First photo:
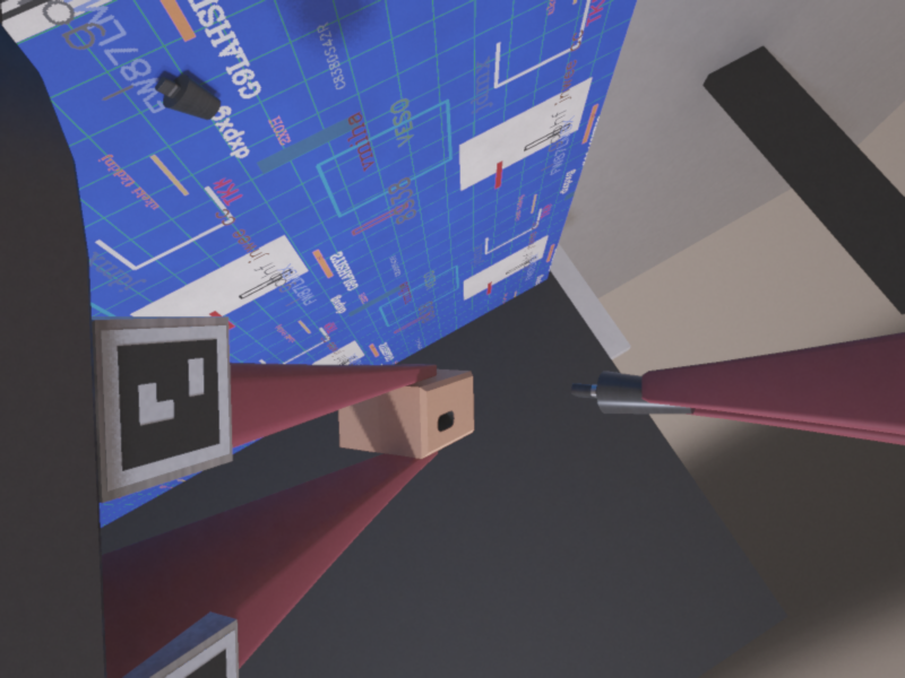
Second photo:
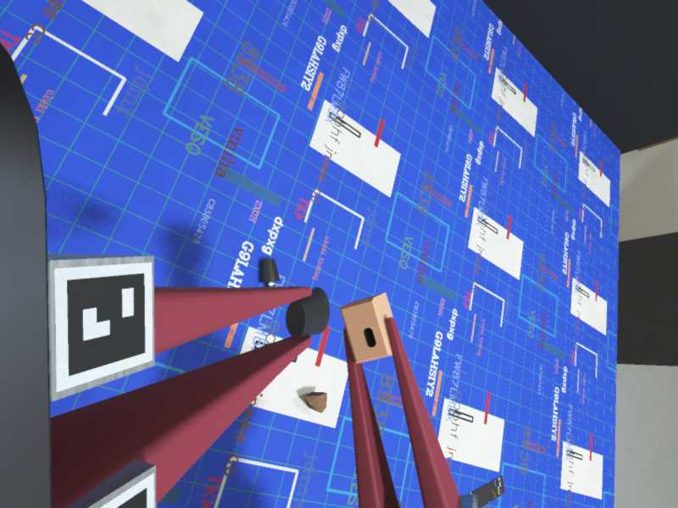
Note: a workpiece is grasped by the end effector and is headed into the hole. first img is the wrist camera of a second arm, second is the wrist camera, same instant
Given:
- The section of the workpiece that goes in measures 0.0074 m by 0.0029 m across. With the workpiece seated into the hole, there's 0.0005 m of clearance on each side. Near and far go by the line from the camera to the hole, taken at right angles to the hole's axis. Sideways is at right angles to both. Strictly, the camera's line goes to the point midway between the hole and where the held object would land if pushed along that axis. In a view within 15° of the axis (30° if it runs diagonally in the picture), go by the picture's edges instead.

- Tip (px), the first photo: (575, 390)
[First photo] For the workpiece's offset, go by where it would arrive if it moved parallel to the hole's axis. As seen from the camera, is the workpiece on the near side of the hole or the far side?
far
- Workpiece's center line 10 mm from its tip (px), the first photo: (614, 393)
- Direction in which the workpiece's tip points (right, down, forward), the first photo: [-0.87, -0.03, 0.48]
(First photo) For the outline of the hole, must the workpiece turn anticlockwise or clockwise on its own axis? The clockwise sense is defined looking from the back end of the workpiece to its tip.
Anticlockwise
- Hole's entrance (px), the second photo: (369, 337)
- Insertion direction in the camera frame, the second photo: [0.31, -0.01, 0.95]
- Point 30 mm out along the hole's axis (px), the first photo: (559, 433)
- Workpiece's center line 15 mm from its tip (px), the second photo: (310, 313)
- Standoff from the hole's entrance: 28.0 mm
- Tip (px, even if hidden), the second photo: (323, 307)
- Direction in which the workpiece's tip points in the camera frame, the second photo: [0.31, -0.02, 0.95]
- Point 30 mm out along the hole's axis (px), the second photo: (351, 352)
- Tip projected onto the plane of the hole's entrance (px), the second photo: (344, 300)
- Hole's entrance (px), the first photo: (446, 421)
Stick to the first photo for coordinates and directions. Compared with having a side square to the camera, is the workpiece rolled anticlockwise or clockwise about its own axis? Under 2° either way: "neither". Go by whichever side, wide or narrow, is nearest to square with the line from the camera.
Clockwise
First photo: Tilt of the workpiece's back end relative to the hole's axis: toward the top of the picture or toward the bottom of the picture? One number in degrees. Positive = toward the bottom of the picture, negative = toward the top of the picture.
0
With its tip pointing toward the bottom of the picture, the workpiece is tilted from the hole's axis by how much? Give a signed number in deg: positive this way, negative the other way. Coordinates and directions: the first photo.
0
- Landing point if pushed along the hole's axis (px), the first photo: (478, 383)
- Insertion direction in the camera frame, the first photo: [-0.88, -0.02, 0.48]
